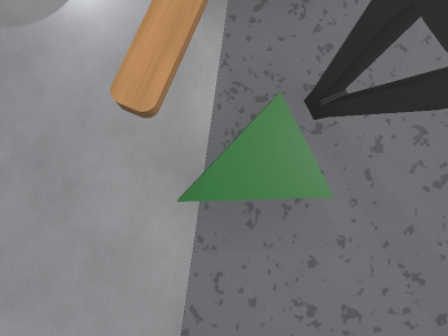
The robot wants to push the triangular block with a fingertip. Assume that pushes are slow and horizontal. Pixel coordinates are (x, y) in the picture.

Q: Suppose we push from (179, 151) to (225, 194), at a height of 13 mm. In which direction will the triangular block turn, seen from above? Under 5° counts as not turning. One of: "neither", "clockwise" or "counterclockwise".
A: counterclockwise
